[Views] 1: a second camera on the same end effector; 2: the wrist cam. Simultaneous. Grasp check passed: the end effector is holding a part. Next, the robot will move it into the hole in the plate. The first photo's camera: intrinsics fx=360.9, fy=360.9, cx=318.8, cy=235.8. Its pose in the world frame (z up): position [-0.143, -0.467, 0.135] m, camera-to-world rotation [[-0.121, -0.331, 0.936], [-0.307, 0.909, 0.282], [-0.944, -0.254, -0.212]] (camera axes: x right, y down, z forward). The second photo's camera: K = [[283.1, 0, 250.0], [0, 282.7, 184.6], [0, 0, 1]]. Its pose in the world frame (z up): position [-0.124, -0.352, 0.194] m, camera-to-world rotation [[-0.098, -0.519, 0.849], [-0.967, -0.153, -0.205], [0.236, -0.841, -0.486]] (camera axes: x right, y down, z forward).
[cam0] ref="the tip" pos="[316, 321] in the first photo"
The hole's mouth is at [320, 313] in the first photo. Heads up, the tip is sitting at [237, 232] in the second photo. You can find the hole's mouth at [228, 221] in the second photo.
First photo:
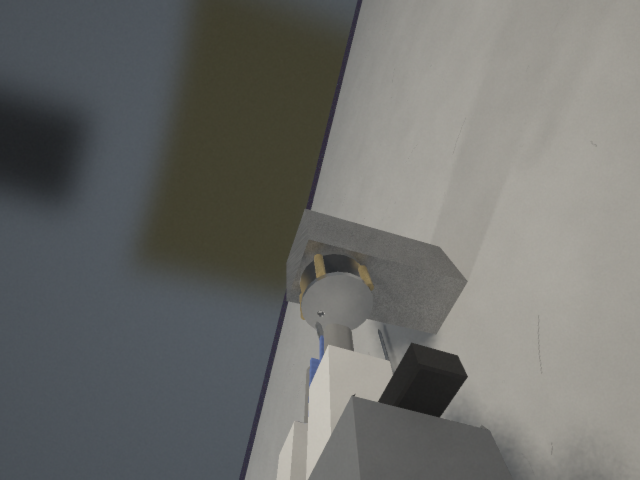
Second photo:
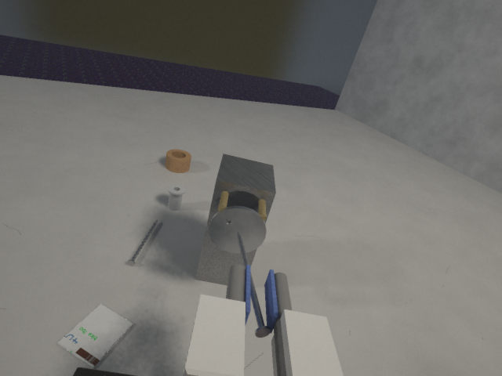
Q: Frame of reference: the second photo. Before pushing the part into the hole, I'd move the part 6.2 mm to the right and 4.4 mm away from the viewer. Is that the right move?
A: Not yet. That move goes the wrong way. Swing the part's back end 13.3° to the left, pivoting on its tip. Shift the part 6.2 mm to the left and 4.4 mm away from the viewer. Then guide it straight in.
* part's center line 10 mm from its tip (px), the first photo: [320, 331]
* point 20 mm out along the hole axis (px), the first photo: [324, 341]
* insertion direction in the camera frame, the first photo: [-0.08, -0.44, 0.89]
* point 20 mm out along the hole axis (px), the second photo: [225, 243]
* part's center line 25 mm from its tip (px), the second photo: [246, 264]
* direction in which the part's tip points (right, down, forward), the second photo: [-0.20, -0.53, 0.82]
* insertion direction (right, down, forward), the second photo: [0.02, -0.50, 0.87]
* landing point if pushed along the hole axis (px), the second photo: [239, 217]
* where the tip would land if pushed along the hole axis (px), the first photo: [314, 303]
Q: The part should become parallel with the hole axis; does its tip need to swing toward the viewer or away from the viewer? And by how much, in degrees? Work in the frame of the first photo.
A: 12.3° toward
